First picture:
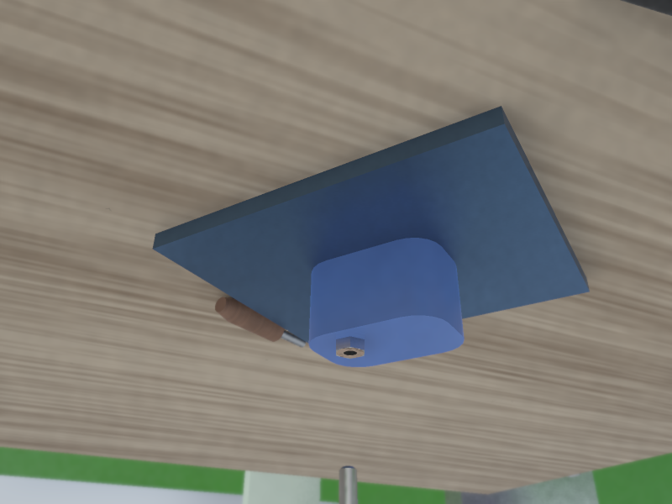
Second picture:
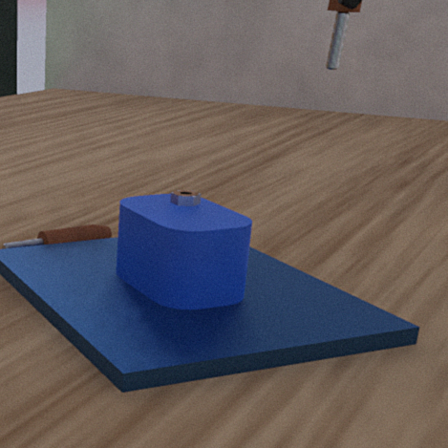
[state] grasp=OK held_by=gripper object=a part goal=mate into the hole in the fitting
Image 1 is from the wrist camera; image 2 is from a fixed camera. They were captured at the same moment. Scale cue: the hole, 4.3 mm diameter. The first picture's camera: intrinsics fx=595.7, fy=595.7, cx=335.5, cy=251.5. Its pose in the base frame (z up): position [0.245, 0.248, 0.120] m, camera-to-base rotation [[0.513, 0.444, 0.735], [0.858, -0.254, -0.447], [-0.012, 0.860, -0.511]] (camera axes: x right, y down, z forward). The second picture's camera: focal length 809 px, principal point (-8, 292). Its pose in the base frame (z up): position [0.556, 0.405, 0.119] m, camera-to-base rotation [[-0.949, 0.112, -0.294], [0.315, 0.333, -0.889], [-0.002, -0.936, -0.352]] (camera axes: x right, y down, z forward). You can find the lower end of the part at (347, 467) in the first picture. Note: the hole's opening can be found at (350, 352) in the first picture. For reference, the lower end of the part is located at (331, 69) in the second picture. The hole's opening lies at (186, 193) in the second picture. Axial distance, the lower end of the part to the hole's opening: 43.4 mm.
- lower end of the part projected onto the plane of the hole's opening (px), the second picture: (313, 198)
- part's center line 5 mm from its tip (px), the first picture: (348, 491)
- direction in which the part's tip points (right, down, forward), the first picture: [0.00, -0.83, 0.56]
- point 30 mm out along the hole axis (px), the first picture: (350, 449)
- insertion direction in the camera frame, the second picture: [0.00, 0.94, 0.35]

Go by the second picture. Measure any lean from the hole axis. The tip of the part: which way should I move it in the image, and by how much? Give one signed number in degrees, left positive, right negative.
-3°

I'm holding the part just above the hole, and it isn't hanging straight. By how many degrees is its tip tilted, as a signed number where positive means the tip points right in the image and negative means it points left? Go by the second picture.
-3°
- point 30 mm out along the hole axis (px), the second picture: (193, 107)
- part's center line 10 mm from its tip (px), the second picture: (338, 37)
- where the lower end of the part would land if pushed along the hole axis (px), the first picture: (348, 291)
